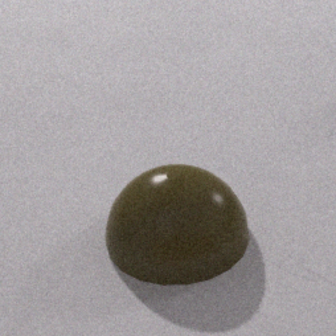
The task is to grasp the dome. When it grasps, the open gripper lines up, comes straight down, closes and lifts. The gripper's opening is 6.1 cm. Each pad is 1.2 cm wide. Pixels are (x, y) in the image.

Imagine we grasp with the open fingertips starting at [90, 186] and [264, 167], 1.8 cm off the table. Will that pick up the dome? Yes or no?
No
